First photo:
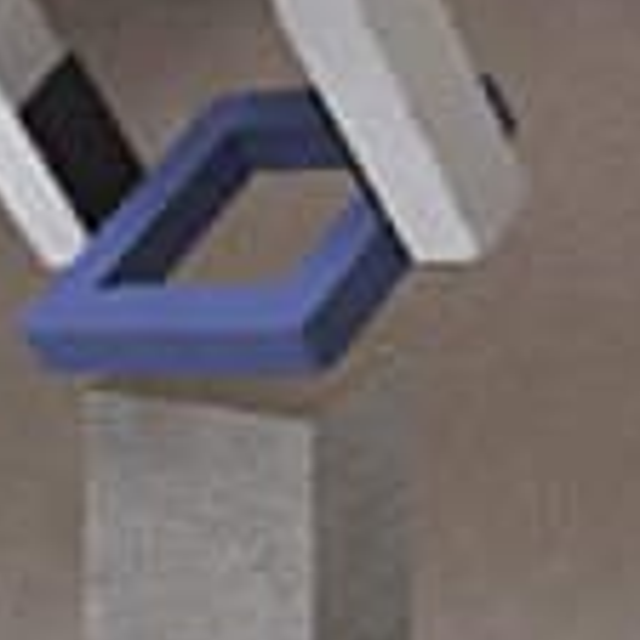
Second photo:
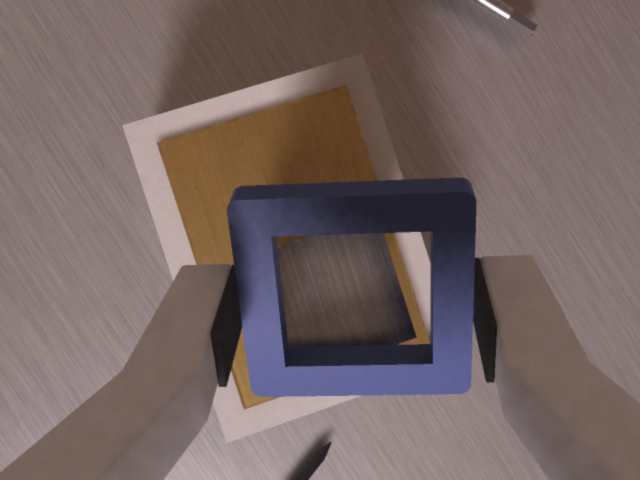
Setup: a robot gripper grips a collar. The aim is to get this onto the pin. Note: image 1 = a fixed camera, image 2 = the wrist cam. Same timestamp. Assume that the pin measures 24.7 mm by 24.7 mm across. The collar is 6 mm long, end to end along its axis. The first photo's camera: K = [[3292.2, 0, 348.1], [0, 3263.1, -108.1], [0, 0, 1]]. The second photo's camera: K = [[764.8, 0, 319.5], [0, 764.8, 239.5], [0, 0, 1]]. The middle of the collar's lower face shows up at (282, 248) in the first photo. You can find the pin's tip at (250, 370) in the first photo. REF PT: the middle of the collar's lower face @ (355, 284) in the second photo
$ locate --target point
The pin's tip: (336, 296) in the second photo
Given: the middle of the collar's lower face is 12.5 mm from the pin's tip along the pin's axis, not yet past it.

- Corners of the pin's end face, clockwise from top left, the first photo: (83, 389), (196, 325), (411, 353), (310, 421)
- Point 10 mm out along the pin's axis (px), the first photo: (250, 275)
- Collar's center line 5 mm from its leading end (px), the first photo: (259, 210)
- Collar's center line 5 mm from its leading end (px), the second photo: (355, 299)
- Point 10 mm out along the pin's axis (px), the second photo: (343, 299)
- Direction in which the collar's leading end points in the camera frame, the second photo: [0.06, -0.46, 0.88]
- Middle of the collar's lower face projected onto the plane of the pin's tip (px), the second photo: (345, 281)
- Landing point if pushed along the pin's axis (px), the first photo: (282, 368)

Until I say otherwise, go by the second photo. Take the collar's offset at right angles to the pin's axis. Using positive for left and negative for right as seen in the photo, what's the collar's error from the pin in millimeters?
-2 mm

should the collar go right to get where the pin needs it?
no

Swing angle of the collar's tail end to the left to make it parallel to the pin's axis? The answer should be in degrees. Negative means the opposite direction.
-9

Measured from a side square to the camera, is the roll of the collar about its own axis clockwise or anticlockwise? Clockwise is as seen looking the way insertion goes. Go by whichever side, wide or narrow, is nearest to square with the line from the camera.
Anticlockwise

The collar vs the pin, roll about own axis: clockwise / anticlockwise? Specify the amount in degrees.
14 degrees clockwise

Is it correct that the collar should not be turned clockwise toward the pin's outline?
Yes

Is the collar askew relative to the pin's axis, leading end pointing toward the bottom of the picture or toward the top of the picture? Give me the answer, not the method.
Up

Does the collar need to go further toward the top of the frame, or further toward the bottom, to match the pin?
Further toward the bottom

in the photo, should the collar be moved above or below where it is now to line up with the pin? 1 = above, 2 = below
2
